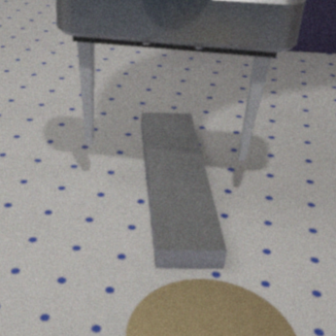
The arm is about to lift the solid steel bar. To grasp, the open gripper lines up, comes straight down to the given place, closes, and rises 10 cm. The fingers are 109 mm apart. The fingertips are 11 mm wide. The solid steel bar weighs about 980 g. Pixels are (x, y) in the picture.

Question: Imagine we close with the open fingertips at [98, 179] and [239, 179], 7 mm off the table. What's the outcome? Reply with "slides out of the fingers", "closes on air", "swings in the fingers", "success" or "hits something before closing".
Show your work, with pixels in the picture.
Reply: Way in: clear.
The fingers overlap it by 8 mm from their tips.
Width at the pads: 44 mm
Once gripped, the pads press on it head-on.
Weight: about 980 g
Center of mass: [176, 178], 1 mm horizontally from the middle of where it's gripped
The pads can hold that.
Answer: success
